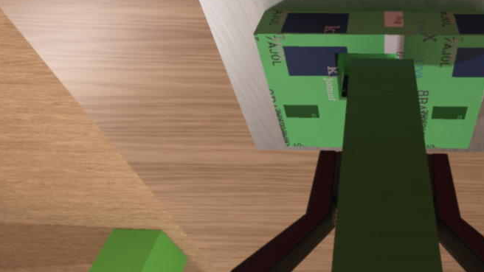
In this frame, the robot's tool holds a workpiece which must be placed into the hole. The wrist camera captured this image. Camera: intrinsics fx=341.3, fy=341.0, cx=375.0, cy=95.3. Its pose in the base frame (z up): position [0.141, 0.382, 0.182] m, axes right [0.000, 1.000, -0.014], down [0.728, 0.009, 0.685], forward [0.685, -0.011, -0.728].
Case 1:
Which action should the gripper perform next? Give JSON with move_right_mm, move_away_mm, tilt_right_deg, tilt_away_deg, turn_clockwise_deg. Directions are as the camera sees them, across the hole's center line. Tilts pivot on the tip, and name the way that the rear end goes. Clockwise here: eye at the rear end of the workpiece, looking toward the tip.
{"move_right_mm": -6.3, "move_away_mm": 10.4, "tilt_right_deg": -1, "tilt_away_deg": 1, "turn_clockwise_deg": -1}
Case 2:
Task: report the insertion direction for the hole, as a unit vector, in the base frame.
[0.00, 0.00, -1.00]
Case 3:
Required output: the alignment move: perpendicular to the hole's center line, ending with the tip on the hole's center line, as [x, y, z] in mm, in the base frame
[10.3, -6.5, 0.0]
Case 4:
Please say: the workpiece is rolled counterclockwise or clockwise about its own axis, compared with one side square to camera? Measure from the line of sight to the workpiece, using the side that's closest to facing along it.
clockwise
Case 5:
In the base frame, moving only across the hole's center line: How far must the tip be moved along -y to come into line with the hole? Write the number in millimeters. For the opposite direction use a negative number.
+6.5
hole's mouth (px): (367, 77)
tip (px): (380, 82)
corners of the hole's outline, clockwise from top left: (336, 54), (397, 54), (395, 98), (340, 98)
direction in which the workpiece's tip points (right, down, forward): [0.00, -0.68, 0.74]
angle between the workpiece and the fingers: 13 degrees
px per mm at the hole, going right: 2.0
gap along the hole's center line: 15.2 mm
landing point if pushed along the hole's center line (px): (380, 61)
